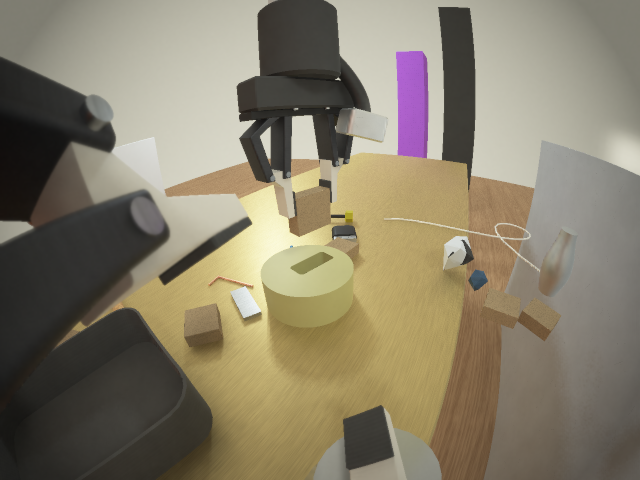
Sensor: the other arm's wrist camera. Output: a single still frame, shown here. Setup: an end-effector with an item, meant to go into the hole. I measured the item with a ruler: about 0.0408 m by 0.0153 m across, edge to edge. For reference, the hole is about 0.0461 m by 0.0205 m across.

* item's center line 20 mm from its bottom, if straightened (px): [309, 208]
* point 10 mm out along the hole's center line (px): [311, 254]
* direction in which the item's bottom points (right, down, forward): [0.05, 0.89, 0.46]
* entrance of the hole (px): [312, 262]
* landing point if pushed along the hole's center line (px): [313, 263]
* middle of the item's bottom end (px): [310, 227]
